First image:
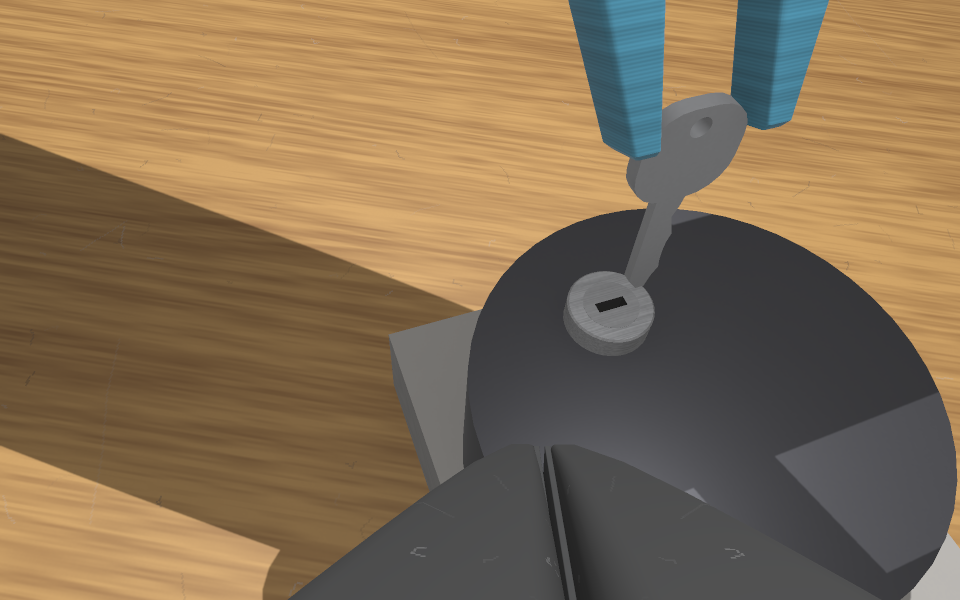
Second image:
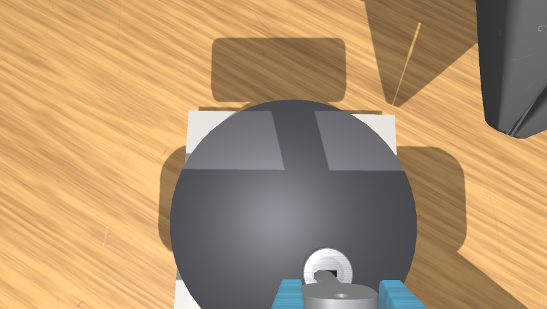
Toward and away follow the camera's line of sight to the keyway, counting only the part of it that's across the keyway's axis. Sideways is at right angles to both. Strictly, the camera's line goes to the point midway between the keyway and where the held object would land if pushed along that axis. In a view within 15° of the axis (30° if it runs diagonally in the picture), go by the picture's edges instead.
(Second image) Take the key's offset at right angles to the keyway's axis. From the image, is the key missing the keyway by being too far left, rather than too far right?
Yes
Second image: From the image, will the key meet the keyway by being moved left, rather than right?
No
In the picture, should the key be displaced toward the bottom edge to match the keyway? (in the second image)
Yes
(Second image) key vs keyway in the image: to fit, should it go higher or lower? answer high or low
low
